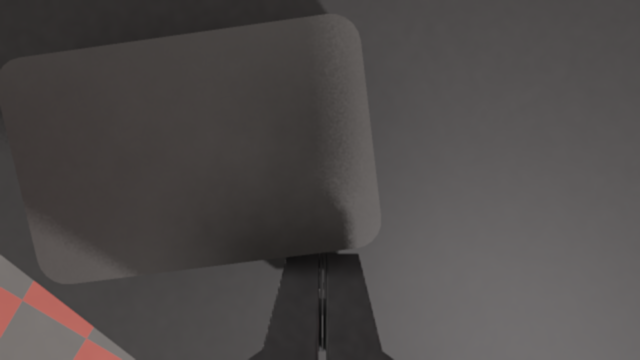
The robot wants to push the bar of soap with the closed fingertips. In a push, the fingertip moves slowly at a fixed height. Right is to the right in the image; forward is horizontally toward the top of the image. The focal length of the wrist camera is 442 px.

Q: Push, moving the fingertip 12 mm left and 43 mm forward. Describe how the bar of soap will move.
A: It slides, and turns counterclockwise by about 30° (seen from above).
